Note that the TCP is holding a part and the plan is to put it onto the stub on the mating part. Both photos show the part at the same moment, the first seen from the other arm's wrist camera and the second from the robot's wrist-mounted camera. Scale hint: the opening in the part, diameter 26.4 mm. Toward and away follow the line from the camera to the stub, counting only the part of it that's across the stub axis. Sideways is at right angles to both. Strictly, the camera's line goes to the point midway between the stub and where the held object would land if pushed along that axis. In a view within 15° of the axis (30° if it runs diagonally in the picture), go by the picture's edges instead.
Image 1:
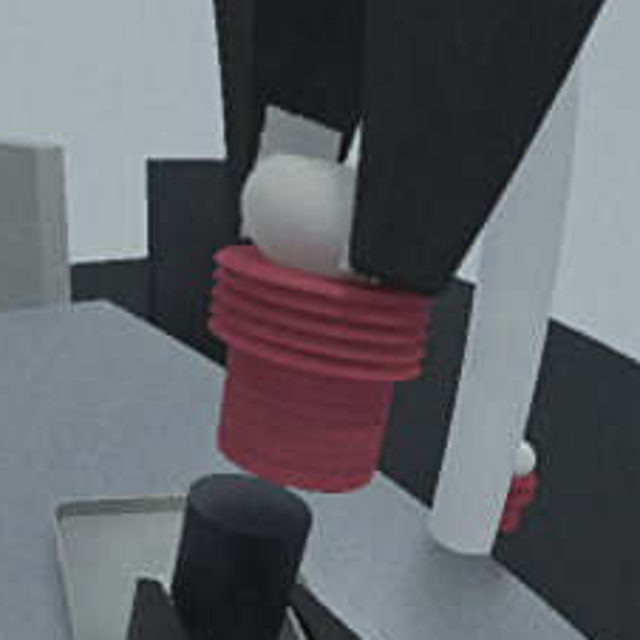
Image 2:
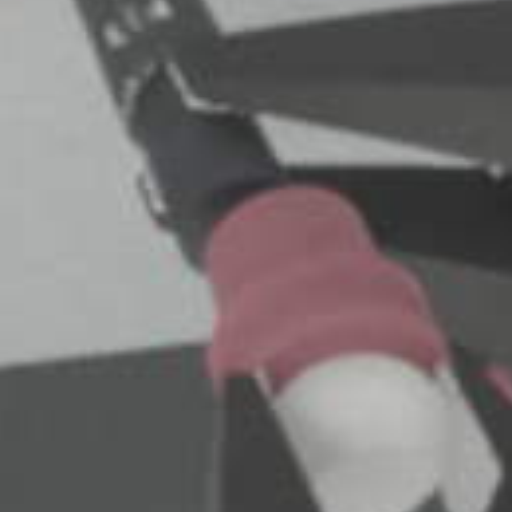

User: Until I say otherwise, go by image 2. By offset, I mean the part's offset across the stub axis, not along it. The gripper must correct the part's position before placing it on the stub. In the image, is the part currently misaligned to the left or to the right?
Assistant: To the right
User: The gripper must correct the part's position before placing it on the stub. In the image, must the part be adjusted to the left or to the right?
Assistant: To the left
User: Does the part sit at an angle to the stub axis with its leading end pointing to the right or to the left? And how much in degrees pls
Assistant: 2.0° right
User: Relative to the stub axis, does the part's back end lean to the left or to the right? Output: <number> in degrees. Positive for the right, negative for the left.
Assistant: -2.0
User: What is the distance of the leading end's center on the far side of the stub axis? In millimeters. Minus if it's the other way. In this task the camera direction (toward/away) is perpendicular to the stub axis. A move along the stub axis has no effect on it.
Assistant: -2
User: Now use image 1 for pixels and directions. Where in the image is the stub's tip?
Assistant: [251, 503]
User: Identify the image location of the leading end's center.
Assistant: [294, 456]
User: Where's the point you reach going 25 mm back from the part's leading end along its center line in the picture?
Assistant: [317, 323]
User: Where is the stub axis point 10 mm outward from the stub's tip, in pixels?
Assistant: [261, 455]
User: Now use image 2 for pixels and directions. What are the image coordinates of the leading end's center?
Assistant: [285, 252]
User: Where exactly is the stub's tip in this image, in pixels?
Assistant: [242, 231]
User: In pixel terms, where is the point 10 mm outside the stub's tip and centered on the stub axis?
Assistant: [257, 266]
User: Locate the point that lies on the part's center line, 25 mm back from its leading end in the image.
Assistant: [324, 354]
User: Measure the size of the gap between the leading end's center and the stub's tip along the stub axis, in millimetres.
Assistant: 12
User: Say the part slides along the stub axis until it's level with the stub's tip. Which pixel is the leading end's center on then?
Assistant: [266, 210]
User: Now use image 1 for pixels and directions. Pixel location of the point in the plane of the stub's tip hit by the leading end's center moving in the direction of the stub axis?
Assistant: [281, 512]
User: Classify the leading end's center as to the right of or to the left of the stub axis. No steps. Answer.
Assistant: Right
